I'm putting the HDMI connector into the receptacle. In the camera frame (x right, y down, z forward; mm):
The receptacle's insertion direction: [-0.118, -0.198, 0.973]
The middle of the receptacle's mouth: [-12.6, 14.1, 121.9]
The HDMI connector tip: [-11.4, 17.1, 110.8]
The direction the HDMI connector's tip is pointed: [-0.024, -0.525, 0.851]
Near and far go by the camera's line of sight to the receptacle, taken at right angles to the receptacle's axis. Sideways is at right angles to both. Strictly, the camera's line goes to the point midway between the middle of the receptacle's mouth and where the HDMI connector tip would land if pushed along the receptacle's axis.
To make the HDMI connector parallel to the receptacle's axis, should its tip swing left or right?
left

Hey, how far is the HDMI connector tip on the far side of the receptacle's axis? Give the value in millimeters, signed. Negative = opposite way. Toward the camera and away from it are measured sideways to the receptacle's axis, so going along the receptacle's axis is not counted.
0.7

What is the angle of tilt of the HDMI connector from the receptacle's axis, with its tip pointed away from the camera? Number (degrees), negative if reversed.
-20
